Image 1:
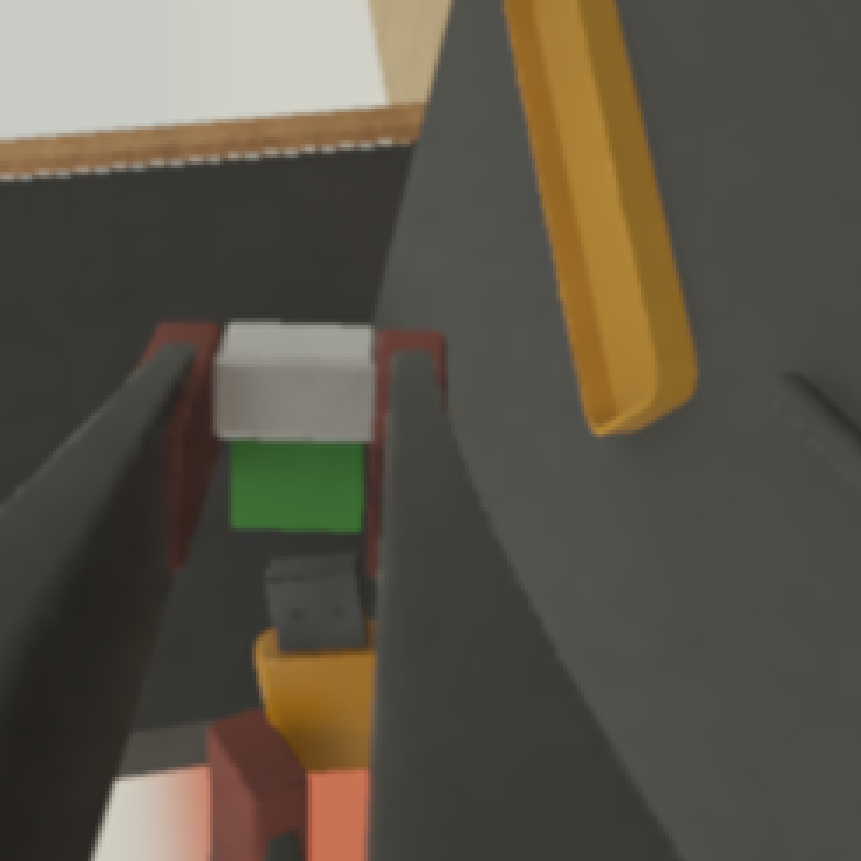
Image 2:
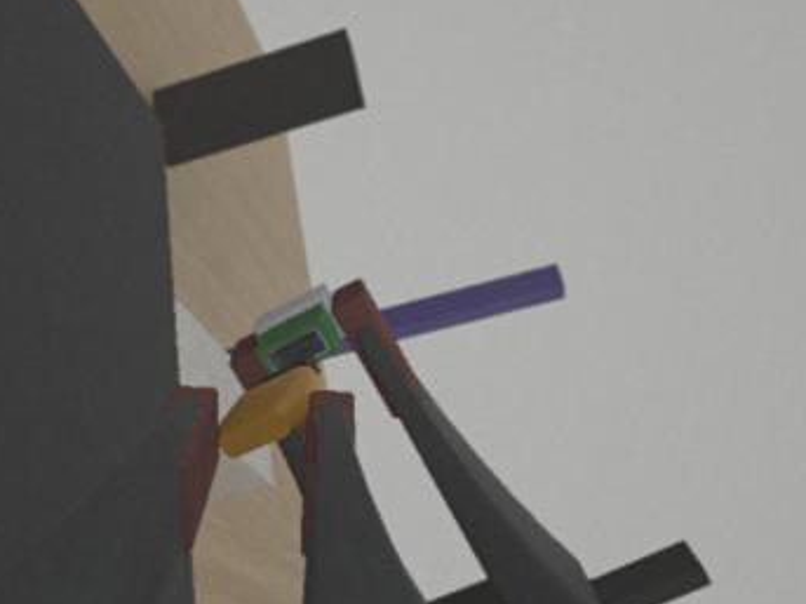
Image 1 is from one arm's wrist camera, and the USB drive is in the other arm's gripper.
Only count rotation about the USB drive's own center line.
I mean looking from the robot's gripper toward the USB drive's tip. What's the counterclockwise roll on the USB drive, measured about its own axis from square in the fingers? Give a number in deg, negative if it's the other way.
30
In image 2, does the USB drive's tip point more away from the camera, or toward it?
Away
